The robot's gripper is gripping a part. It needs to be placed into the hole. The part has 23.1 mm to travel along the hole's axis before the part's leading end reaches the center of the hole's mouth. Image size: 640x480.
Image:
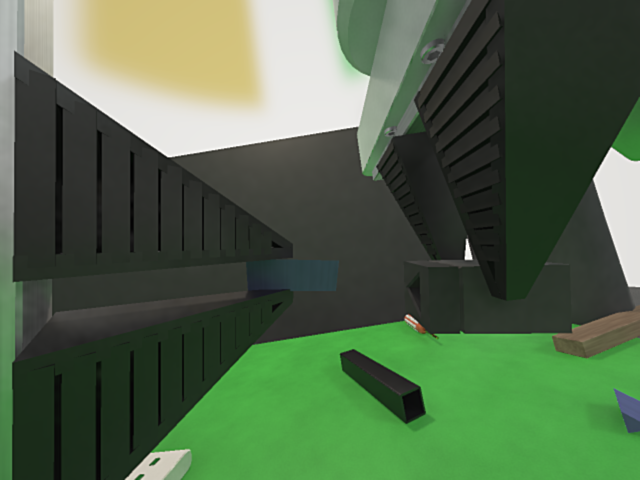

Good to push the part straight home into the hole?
Not yet. Swing the part's tail end 9 degrees away from the camera, pivoting on its tip. Roll it 22 degrees counterclockwise, as seen from its tail end. Move the part 6.8 mm down in the image and 6.1 mm towards the camera. Then push it straight in.

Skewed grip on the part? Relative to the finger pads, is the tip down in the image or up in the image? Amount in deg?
down, 2 degrees

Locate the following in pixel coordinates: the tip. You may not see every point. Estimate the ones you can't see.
(336, 271)

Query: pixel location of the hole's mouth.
(414, 292)

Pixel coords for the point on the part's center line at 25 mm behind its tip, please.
(259, 270)

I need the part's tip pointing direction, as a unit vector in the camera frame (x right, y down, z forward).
[1.00, 0.03, 0.09]

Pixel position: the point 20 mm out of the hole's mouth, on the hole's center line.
(347, 293)

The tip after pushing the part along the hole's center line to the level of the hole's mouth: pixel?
(406, 270)
